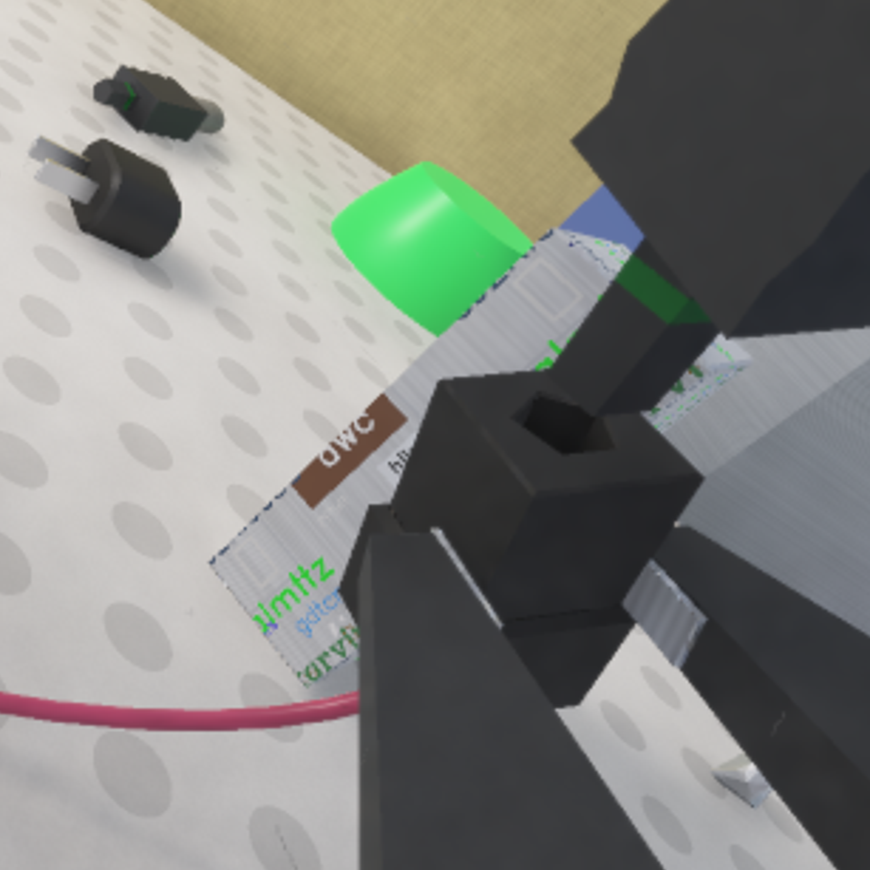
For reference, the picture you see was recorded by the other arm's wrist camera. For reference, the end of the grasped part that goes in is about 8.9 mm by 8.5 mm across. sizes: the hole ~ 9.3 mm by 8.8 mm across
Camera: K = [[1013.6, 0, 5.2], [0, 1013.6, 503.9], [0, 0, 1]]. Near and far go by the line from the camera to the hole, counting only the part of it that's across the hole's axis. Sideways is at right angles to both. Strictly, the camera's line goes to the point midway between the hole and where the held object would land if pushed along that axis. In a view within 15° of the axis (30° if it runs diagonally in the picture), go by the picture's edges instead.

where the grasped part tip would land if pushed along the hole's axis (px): [560, 455]
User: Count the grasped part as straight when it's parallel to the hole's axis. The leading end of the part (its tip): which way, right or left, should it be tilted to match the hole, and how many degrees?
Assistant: Right, 8.4°
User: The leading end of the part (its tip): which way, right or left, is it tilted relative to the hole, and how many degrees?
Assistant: Left, 8.4°
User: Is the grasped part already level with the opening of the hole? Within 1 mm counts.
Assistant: no
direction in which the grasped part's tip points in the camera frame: [-0.06, 0.58, 0.81]
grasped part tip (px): [598, 383]
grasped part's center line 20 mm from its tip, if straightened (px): [713, 164]
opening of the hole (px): [566, 423]
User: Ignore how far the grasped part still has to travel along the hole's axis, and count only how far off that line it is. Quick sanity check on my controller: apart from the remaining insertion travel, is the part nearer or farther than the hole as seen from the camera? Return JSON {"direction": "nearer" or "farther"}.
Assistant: {"direction": "nearer"}
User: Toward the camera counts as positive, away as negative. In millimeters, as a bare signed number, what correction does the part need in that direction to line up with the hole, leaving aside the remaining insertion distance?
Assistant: -5.4
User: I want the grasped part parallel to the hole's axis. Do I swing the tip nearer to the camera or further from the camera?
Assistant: nearer
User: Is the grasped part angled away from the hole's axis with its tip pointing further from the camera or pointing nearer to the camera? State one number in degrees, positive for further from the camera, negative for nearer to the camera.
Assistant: 7.4
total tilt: 11.2°
